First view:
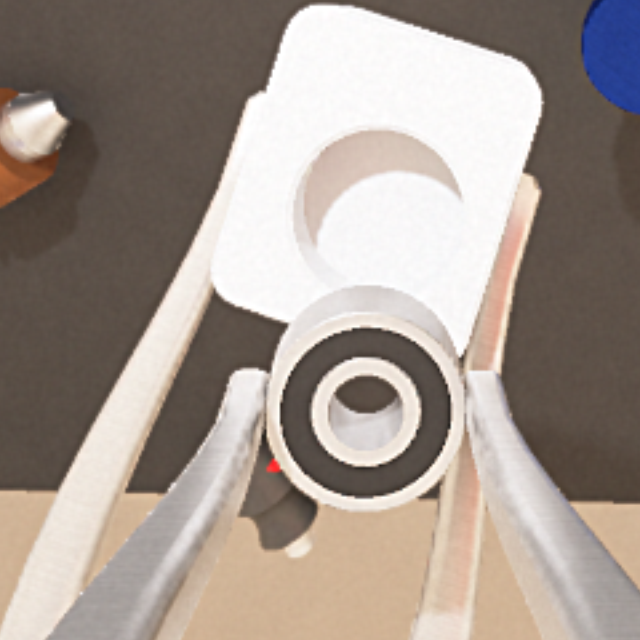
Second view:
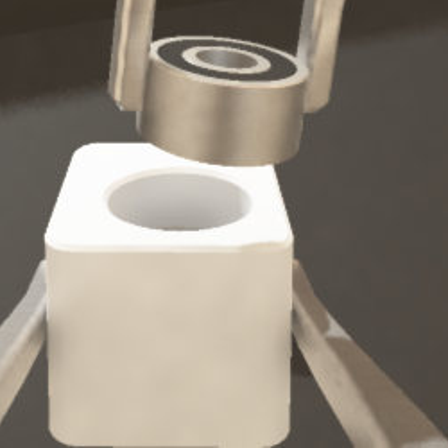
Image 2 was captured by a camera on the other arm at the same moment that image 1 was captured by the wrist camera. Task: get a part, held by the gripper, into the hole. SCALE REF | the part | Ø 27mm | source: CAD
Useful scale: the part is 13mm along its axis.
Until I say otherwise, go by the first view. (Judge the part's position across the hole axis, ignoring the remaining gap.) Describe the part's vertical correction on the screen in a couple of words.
Move it up
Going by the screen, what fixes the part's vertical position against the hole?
Bring it higher
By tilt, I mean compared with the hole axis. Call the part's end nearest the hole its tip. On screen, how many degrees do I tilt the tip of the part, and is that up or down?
4°, down
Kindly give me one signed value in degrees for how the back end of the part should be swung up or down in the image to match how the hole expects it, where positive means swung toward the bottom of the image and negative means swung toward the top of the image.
-4°
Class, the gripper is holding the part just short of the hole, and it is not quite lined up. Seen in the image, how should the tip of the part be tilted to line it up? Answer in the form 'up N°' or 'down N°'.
down 4°
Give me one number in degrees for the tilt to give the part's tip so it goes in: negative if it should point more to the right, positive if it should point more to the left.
-6°
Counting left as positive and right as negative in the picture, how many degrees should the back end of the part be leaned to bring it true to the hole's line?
6°
